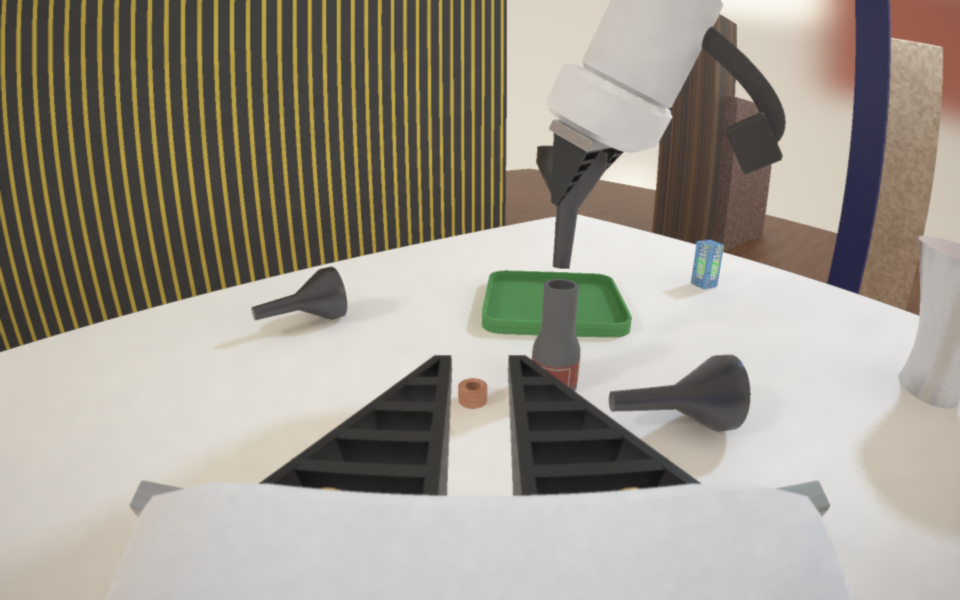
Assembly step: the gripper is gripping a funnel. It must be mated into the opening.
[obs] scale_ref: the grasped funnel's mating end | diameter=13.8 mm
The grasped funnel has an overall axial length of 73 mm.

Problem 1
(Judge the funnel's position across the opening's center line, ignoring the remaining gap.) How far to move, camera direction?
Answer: 27 mm toward the camera.
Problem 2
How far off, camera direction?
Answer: 27 mm too far from the camera.
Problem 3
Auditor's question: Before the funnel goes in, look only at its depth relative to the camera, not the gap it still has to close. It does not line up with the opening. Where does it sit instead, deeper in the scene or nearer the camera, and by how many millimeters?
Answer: Deeper in the scene, 27 mm
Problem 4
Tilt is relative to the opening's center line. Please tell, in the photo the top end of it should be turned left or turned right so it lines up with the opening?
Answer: left
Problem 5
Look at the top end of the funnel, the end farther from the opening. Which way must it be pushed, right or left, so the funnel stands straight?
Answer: Left
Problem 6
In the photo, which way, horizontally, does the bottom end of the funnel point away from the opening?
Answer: Left
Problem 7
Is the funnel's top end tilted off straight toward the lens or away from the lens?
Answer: Away from the lens, 9 degrees.
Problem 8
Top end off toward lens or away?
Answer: away
